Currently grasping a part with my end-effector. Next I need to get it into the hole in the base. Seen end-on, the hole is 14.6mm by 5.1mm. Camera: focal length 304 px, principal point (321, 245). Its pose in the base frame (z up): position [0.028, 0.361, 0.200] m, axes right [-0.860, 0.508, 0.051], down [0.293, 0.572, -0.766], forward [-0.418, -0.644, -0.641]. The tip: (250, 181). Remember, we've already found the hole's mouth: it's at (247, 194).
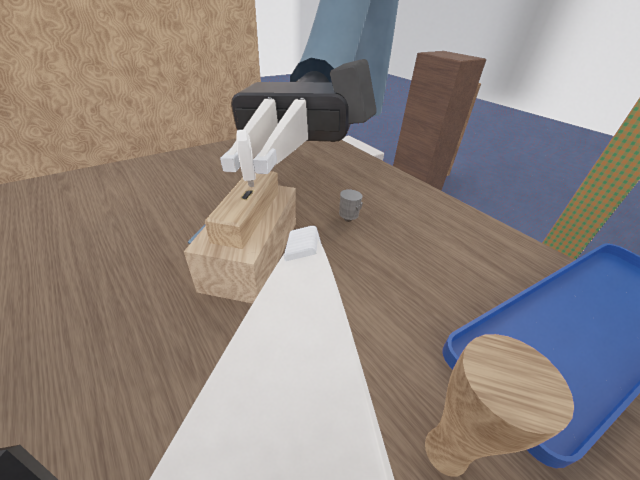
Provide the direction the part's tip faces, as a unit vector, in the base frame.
[-0.12, -0.15, -0.98]

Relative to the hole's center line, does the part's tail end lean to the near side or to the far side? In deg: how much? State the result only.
Near side, 10°

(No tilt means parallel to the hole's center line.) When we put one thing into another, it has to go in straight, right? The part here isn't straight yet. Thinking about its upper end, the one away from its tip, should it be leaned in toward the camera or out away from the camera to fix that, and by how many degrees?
Out away from the camera, 10 degrees.

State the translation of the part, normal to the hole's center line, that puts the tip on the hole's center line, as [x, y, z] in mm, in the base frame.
[4.4, -0.1, 0.0]

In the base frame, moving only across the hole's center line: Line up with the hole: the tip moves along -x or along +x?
+x

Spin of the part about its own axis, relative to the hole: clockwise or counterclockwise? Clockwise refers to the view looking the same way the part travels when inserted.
Counterclockwise

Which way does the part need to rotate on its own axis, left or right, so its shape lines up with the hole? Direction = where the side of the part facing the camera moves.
Left

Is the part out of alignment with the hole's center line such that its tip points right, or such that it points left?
Right

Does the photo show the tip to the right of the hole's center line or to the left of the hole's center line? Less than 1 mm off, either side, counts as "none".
Right

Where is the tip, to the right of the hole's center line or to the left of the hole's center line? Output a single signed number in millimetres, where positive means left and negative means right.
-4
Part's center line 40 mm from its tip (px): (242, 136)
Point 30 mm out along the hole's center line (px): (242, 160)
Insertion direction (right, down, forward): [-0.05, 0.77, 0.64]
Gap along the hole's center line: 11 mm
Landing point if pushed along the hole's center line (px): (252, 193)
